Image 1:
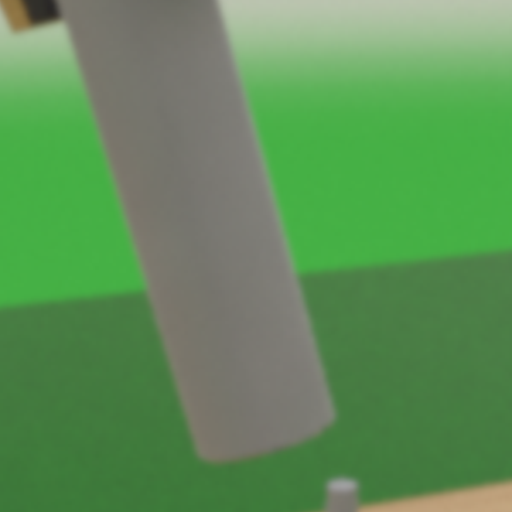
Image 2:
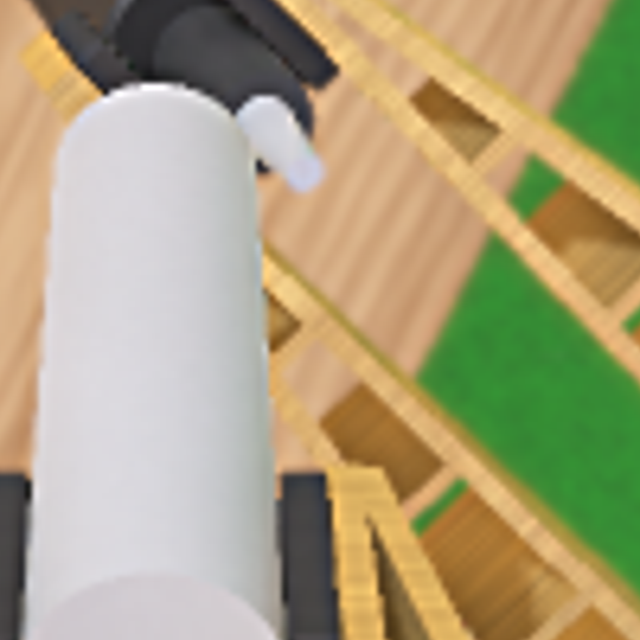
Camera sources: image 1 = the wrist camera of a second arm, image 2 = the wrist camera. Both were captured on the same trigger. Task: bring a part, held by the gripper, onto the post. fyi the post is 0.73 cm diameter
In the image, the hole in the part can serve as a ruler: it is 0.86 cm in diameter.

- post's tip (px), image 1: (342, 485)
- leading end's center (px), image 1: (267, 437)
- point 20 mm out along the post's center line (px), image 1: (339, 221)
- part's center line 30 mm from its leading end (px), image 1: (155, 56)
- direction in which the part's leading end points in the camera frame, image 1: [0.26, 0.90, 0.34]
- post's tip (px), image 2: (305, 173)
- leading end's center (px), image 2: (155, 174)
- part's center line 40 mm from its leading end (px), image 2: (153, 567)
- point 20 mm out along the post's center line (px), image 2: (411, 297)
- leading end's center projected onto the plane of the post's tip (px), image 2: (148, 165)
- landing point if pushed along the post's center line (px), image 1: (267, 455)
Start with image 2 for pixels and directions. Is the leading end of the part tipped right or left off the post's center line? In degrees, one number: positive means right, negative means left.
13
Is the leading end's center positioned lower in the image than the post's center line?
no
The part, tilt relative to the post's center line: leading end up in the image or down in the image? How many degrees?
up, 7°
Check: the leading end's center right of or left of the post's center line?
left
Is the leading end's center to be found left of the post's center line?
yes
